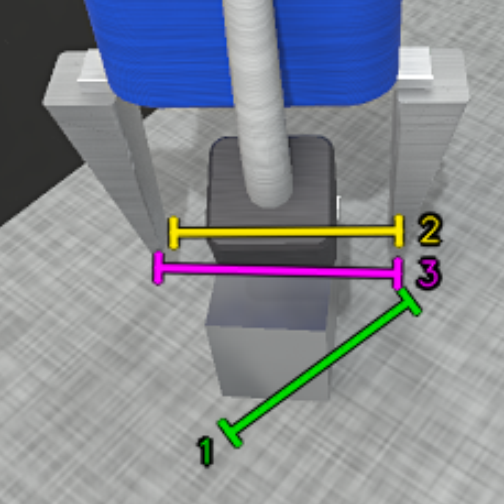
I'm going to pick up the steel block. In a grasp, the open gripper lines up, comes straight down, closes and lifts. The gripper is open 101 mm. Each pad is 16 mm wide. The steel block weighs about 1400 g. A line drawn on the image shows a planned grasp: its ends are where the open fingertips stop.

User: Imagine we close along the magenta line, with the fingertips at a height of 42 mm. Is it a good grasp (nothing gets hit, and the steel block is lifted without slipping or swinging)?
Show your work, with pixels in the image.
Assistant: Open fingertips: (158, 267) and (397, 273)
Way in: clear.
The fingers overlap it by 11 mm from their tips.
Width at the pads: 46 mm
Once gripped, the pads press on it head-on.
Weight: about 1400 g
Center of mass: (281, 296), 2 mm horizontally from the middle of where it's gripped
The pads can hold that.
Answer: Yes.
